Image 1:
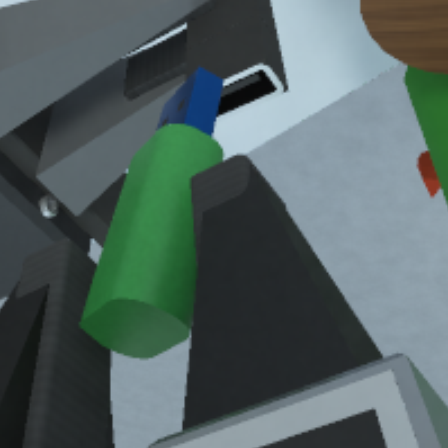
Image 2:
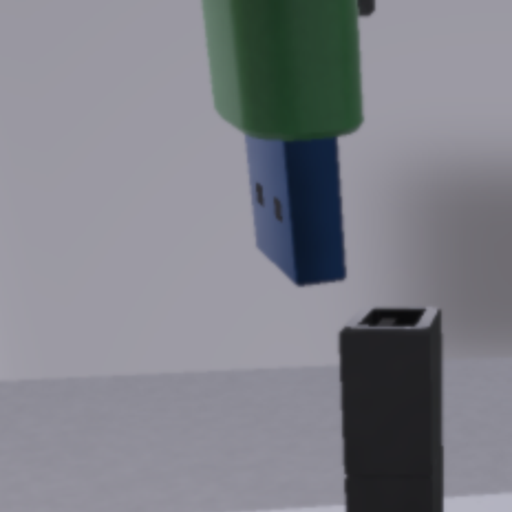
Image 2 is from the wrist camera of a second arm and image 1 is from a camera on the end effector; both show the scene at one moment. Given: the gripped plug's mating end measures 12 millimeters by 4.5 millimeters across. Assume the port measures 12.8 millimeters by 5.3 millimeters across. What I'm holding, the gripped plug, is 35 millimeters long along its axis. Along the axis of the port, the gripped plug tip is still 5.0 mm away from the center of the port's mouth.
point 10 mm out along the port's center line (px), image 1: (240,138)
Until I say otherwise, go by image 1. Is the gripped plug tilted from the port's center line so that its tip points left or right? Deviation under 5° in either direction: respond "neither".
right
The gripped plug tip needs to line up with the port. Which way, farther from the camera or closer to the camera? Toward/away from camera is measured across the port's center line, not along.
farther
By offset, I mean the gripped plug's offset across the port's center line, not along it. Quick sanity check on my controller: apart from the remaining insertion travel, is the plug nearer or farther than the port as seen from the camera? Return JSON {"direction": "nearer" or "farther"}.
{"direction": "nearer"}
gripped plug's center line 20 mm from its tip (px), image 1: (163,206)
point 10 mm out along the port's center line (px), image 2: (391,204)
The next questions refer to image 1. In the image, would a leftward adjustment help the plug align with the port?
No
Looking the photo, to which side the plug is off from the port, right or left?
Left
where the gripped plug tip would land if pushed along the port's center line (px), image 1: (193,72)
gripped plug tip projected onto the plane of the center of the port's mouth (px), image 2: (303,321)
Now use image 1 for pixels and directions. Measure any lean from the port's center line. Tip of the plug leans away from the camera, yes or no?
No
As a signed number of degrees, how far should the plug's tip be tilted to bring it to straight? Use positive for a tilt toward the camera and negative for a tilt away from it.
-7°
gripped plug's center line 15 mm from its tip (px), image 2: (284,82)
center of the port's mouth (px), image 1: (236,94)
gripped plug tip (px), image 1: (192,92)
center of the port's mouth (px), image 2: (393,317)
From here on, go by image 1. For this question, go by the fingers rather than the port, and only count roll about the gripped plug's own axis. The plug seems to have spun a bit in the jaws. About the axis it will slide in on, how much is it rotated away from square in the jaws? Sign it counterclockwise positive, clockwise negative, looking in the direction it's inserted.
28°
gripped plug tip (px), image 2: (300,264)
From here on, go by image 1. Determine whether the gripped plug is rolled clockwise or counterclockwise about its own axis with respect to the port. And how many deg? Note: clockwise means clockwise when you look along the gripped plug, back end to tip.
28° counterclockwise
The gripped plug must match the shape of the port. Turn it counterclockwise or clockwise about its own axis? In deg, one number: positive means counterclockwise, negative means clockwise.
-28
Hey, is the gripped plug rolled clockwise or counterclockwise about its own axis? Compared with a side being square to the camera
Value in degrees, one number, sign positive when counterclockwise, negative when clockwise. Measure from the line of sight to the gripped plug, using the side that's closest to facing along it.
-20
